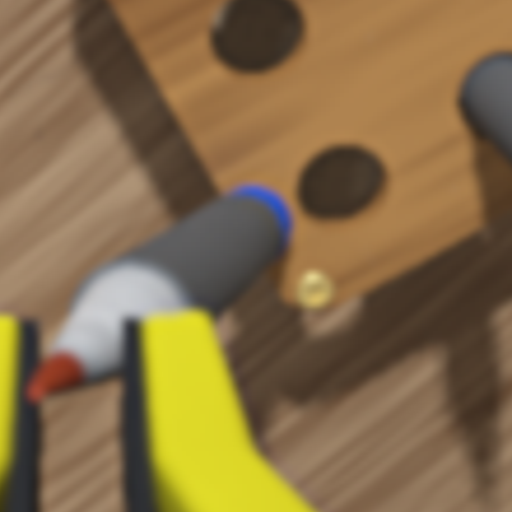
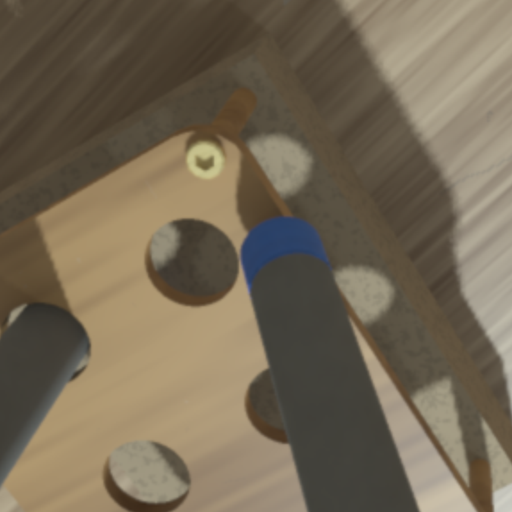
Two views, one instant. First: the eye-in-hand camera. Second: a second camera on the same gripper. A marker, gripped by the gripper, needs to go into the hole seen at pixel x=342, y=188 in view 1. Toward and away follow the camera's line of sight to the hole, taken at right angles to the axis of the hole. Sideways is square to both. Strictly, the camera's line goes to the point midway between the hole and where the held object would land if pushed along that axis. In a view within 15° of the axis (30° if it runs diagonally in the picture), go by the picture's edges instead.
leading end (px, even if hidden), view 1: [252, 225]
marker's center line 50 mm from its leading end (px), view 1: [190, 275]
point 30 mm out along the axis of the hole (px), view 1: [381, 260]
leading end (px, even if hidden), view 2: [279, 247]
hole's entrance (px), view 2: [191, 263]
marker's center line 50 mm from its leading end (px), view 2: [348, 466]
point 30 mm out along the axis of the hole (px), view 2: [150, 340]
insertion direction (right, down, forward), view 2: [0.02, -0.37, 0.93]
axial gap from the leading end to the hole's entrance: 4 mm
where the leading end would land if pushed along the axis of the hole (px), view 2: [283, 238]
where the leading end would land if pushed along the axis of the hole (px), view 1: [249, 215]

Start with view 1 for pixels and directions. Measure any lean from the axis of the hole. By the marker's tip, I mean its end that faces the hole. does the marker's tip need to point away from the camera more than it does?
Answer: no

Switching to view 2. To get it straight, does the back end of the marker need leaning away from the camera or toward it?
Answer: Toward the camera
